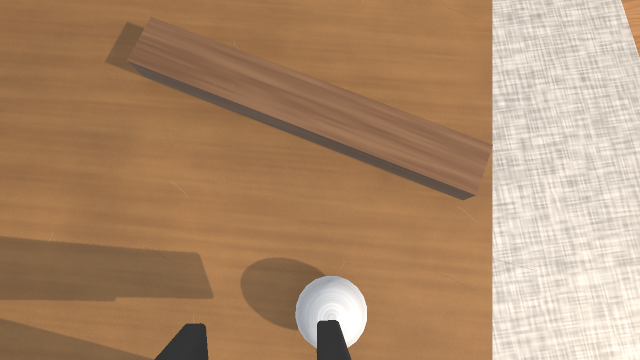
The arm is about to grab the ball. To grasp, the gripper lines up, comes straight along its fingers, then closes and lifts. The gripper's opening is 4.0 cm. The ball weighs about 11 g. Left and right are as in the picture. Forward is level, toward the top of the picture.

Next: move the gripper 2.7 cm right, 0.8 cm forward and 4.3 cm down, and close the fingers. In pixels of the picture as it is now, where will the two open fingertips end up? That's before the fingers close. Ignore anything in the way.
(291, 308) and (374, 306)

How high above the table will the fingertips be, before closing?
1.1 cm

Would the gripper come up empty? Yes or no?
No

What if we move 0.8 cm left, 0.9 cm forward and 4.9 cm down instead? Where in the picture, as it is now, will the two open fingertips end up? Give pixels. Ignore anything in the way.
(223, 304) and (303, 302)
